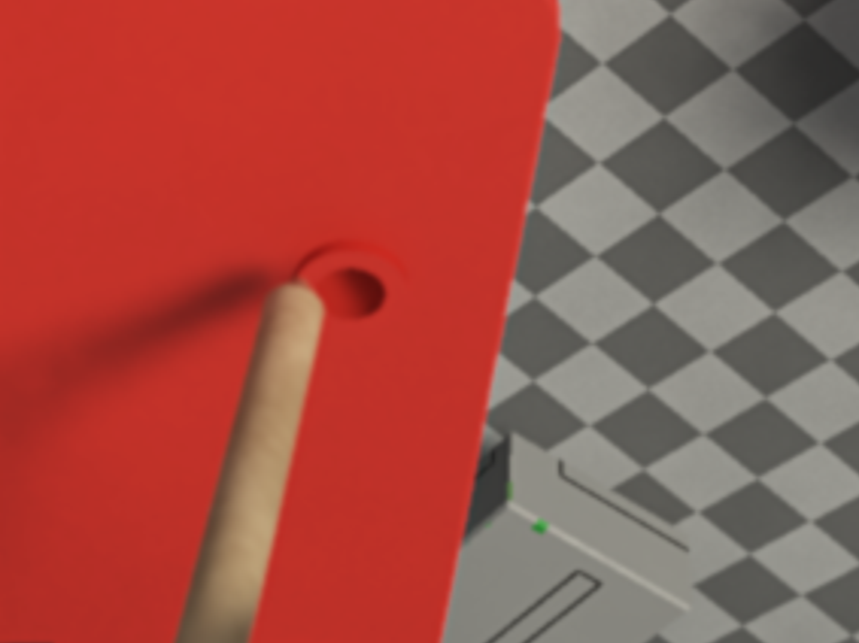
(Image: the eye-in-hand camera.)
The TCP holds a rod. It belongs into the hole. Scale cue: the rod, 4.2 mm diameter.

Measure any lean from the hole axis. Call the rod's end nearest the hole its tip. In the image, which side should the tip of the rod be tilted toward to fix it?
Left
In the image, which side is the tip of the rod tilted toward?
Right
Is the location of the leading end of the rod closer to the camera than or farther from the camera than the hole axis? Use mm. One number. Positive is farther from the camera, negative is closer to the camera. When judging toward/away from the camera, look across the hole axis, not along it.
-2.4
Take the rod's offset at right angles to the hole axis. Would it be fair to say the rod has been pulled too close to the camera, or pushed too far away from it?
pulled
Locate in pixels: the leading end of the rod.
(299, 282)
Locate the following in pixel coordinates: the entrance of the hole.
(350, 294)
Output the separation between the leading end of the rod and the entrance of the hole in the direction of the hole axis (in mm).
1.4 mm
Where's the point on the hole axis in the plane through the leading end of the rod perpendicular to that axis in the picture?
(350, 308)
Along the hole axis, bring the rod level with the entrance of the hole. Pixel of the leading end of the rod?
(299, 268)
